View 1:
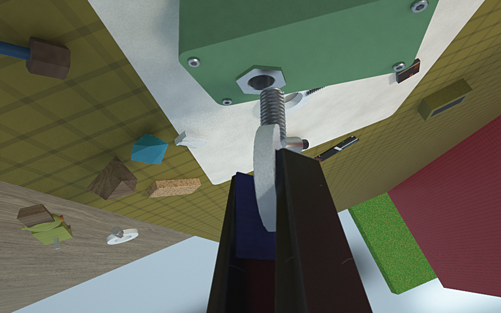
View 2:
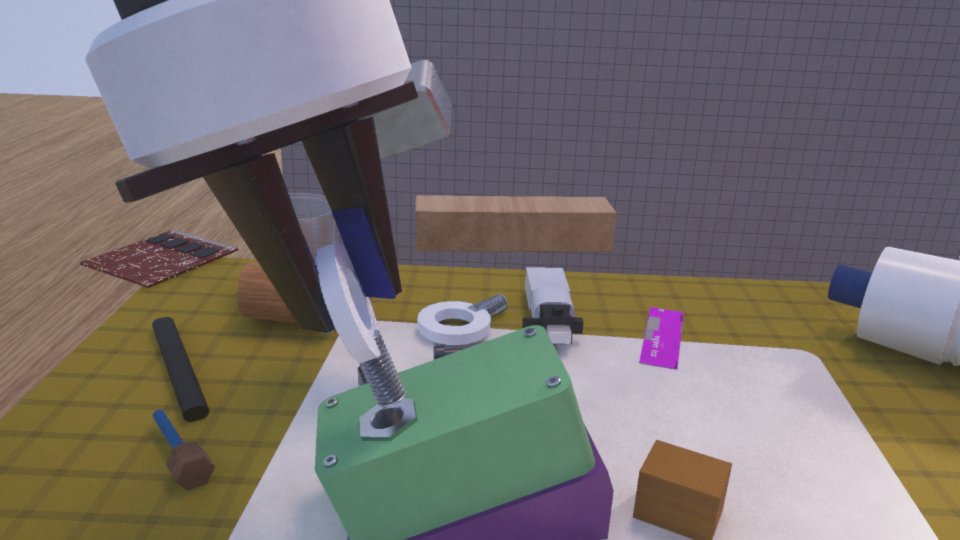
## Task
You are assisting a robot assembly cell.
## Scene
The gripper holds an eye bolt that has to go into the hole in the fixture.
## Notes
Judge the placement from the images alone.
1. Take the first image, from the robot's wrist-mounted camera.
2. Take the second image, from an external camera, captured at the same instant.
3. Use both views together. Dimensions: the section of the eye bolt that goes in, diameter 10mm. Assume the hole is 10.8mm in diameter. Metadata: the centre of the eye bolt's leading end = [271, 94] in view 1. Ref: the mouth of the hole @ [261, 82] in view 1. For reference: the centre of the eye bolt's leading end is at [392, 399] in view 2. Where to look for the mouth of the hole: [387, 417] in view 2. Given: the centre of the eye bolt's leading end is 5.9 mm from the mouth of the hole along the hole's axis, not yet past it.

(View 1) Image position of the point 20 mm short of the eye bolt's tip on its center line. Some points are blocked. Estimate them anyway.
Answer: [273, 138]
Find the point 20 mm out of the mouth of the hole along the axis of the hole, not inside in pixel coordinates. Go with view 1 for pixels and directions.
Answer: [265, 127]
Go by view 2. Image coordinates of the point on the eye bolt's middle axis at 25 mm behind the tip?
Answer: [362, 332]
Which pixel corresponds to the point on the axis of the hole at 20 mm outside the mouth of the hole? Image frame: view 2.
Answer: [365, 367]
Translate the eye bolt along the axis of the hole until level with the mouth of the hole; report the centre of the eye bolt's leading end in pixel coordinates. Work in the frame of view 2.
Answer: [398, 413]
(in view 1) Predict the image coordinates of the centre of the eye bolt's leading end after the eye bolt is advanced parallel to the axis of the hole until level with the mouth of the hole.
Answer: [270, 81]
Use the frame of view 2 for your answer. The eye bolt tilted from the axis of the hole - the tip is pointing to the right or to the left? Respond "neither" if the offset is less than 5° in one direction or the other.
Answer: neither
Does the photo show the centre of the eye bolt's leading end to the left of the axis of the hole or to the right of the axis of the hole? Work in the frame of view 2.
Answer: right
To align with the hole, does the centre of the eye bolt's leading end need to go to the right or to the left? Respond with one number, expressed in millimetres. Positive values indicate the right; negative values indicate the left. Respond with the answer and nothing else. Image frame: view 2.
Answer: -3.8
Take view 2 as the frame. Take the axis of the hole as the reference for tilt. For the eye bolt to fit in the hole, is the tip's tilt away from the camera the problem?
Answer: No
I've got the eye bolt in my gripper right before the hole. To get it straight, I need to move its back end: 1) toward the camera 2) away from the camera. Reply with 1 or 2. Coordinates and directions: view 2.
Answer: 1
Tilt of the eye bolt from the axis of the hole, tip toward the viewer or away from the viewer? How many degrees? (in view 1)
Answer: 6.7° away
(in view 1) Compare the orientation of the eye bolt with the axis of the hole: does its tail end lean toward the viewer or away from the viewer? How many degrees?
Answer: 6.7° toward
